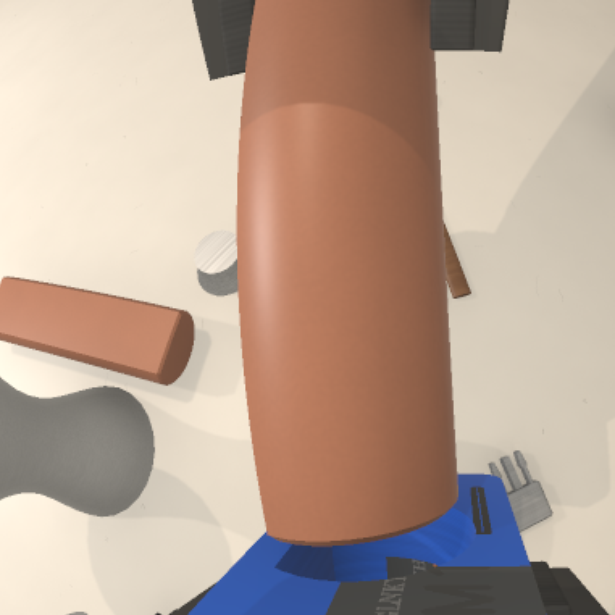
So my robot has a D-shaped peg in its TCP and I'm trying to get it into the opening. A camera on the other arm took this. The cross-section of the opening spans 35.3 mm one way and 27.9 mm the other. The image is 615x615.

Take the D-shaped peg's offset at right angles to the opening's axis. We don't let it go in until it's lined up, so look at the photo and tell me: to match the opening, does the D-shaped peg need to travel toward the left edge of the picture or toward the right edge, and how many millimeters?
Toward the right edge, 2 mm
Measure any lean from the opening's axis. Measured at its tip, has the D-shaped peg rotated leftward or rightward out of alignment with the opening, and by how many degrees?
Rightward, 3°
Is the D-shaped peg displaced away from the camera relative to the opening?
Yes
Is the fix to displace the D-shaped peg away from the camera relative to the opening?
No
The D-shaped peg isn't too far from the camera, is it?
Yes, it is.
